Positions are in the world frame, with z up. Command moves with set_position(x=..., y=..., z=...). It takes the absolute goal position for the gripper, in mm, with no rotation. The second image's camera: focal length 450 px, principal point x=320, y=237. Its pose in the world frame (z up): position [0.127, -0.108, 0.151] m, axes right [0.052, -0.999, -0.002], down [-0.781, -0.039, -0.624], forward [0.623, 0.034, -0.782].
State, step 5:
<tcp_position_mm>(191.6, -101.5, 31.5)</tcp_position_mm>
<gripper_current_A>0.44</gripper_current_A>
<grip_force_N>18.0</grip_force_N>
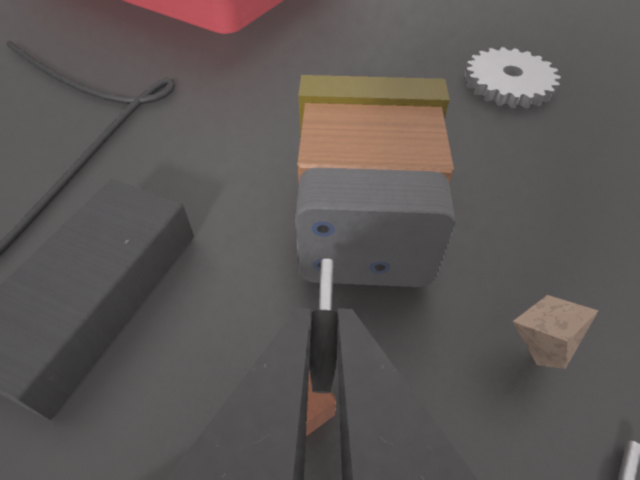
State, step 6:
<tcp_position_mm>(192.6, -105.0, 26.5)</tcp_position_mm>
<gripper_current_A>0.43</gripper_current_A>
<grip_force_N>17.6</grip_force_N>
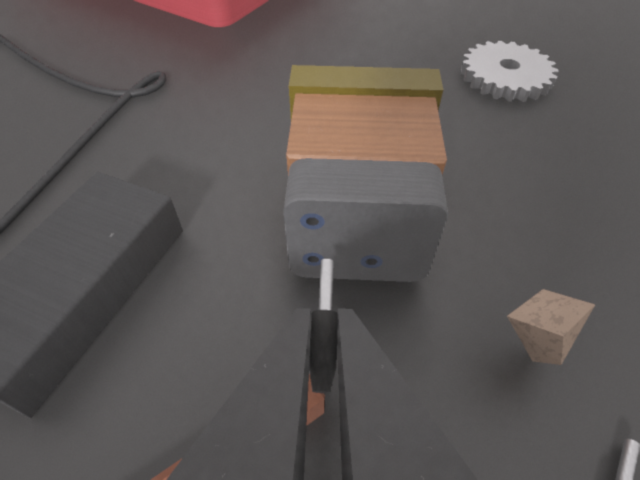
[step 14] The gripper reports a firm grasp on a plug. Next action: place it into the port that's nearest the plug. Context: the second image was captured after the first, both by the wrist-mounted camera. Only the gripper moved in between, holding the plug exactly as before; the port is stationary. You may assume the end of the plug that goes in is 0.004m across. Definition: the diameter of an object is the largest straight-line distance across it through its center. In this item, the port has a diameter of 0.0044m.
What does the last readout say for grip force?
17.6 N
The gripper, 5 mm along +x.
set_position(x=197.6, y=-105.0, z=26.5)
